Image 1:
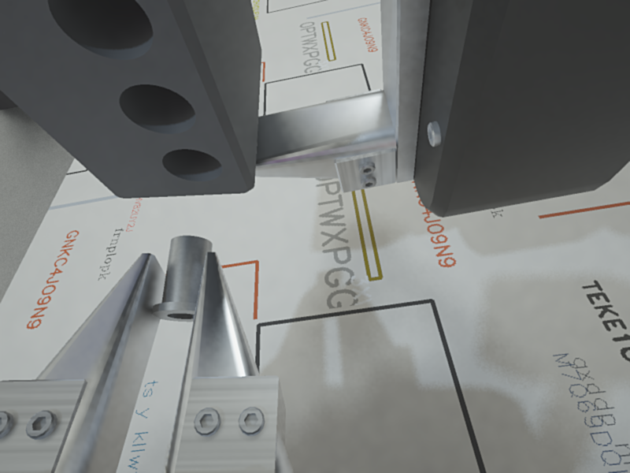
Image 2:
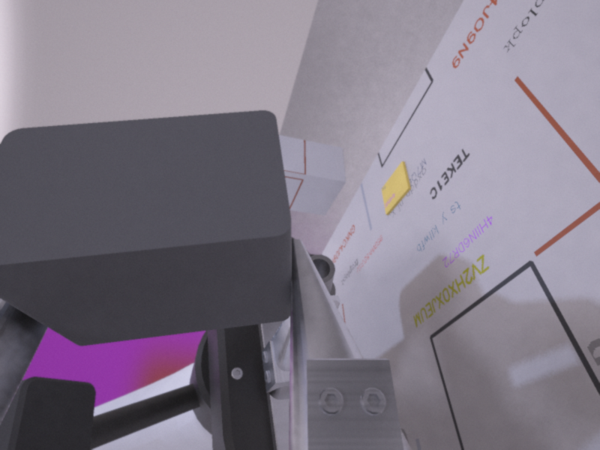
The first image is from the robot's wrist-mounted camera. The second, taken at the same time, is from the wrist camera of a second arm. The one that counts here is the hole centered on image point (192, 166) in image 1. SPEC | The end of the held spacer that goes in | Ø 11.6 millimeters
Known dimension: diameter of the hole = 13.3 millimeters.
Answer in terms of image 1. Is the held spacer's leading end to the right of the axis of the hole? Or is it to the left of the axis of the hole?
right
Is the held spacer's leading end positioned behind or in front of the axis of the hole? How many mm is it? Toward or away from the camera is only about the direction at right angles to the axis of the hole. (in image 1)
behind, 28 mm
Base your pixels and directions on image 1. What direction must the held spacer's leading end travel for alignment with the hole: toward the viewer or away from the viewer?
toward
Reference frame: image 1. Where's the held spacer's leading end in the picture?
[191, 243]
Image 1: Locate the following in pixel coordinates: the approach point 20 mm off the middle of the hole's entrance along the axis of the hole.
[182, 247]
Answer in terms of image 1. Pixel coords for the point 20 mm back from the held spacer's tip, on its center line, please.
[183, 313]
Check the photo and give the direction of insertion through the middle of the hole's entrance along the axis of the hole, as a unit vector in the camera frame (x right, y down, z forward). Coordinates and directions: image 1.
[-0.02, -0.91, 0.41]
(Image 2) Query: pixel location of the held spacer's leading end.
[319, 268]
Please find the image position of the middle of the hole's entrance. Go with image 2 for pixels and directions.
[241, 291]
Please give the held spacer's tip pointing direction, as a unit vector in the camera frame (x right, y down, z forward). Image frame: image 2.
[0.01, -0.58, -0.82]
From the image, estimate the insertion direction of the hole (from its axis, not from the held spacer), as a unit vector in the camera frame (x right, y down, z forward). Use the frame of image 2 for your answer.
[0.01, -0.58, -0.82]
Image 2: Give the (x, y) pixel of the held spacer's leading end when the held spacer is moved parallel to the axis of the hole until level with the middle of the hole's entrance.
[320, 258]
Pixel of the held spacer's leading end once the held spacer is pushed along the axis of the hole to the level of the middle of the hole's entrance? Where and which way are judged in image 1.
[194, 218]
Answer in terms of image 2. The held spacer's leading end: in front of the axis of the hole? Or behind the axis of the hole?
behind
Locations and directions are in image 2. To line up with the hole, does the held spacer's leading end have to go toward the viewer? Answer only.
yes
